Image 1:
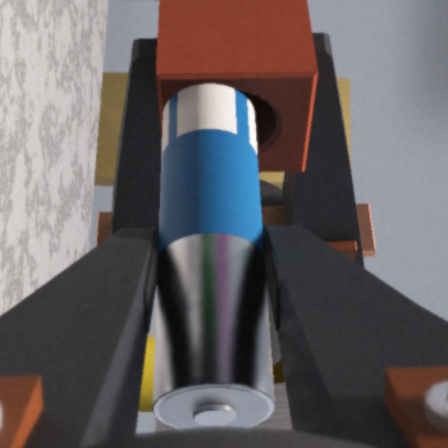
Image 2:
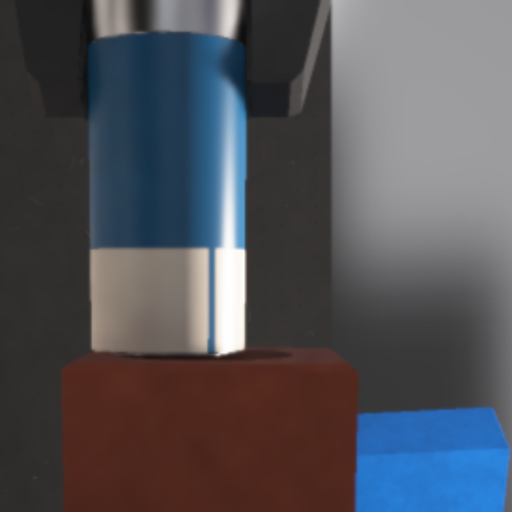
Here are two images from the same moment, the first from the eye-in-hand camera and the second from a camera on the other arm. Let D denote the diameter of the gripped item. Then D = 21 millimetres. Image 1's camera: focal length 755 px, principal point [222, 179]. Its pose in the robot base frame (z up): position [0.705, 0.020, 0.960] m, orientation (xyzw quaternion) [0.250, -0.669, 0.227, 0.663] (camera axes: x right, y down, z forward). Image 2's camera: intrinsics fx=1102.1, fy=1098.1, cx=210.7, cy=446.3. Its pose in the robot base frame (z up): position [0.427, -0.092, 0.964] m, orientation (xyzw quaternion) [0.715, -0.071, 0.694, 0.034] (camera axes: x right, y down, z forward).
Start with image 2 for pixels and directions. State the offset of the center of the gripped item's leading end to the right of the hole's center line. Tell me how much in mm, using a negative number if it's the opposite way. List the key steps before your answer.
Tip at [168, 351], hole at [205, 354]
Gap along the axis ≈ 0.2 mm
Pushed straight in, it lands at [168, 352]
Its miss has a component of 37.1 px to the left
Scale that way ≈ 7.33 px/mm
Offset = 37.1 / 7.33 = 5.1 mm
Answer: -5.1
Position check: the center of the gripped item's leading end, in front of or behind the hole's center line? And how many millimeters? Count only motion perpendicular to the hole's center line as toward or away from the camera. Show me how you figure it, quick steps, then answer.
Image 2: tip at [168, 351], hole at [205, 354]
Image 1: tip at [208, 116], hole at [231, 127]
Let g be the gap along the axis, d the offset away from image 2's camera, and s the offset to the right in image 2
s ≈ -5.1 mm
In image 2 it looks 0.4 mm out along the axis: 1.0 g + 0.07 d = 0.4
In image 1 it looks -2.9 mm out along the axis: 0.73 g - 0.69 d = -2.9
Solving: g = 0.1 mm, d = 4.3 mm
Answer: Behind, 4.3 mm
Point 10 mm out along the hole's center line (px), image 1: [232, 159]
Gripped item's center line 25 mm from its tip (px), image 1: [210, 202]
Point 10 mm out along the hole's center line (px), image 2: [205, 279]
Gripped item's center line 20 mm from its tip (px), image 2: [167, 203]
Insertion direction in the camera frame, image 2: [0.00, 0.99, 0.15]
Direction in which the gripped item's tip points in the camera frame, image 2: [0.00, 0.99, 0.15]
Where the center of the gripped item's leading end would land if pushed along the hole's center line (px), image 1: [208, 115]
